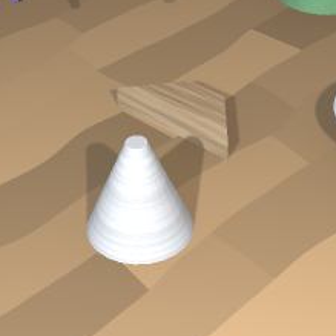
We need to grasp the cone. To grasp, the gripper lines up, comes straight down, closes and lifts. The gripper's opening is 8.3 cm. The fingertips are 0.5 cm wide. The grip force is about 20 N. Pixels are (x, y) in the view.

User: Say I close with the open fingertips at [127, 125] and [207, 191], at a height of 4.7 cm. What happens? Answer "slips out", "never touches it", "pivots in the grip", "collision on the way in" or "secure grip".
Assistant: never touches it
